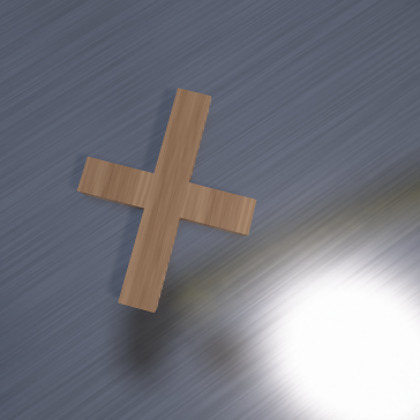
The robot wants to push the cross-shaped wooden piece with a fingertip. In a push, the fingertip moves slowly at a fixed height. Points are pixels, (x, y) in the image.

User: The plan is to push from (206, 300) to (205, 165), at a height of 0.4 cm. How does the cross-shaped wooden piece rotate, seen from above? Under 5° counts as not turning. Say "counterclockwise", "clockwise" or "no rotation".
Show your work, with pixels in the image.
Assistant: In the image, it goes mostly up.
The center of mass is at (167, 197).
The push's line passes right of the center of mass.
Pushing up, right of the center of mass, turns it counterclockwise.
Answer: counterclockwise
